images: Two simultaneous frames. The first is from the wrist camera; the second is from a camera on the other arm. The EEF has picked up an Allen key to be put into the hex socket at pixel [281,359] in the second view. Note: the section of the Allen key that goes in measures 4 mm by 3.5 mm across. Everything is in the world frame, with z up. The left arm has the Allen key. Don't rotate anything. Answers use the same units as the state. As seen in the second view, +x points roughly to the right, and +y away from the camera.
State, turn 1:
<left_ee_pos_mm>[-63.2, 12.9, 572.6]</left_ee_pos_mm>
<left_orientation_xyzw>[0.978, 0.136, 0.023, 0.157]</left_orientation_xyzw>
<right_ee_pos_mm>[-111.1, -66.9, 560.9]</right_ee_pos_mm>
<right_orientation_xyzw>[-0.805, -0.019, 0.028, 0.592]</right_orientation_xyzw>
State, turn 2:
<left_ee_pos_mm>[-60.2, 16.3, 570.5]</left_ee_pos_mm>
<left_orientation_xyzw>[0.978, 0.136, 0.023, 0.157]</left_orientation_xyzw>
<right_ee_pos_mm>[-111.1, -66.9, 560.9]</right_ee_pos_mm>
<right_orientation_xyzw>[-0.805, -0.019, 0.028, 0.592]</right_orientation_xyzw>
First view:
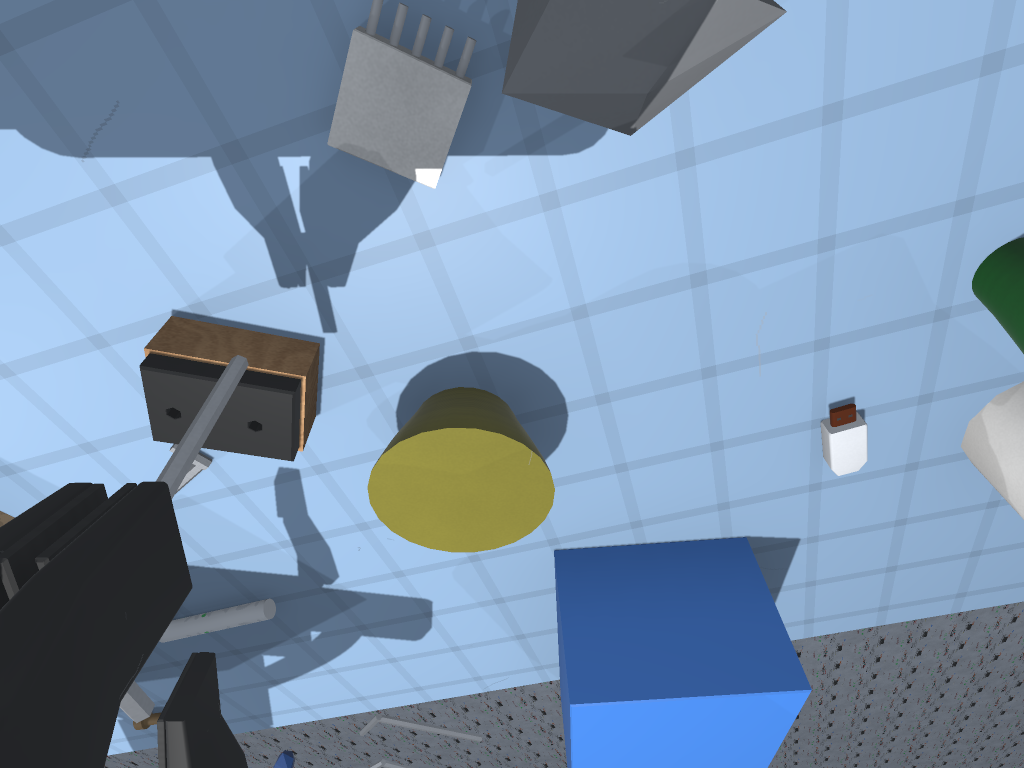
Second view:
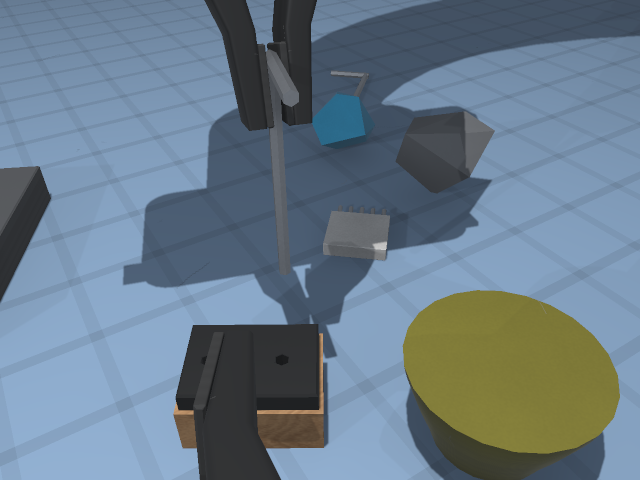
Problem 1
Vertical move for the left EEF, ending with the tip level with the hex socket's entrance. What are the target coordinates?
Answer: [-60.2, 16.3, 562.2]

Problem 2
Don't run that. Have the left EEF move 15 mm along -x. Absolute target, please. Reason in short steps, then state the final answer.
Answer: Now at [-60.2, 16.3, 570.5]
Move by [-15.0, 0.0, 0.0]
x: -60.2 - 15.0 = -75.2
y: 16.3 + 0.0 = 16.3
z: 570.5 + 0.0 = 570.5
=> [-75.2, 16.3, 570.5]

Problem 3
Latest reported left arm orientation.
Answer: [0.978, 0.136, 0.023, 0.157]

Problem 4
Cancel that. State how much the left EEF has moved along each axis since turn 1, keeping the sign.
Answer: [3.0, 3.4, -2.1]
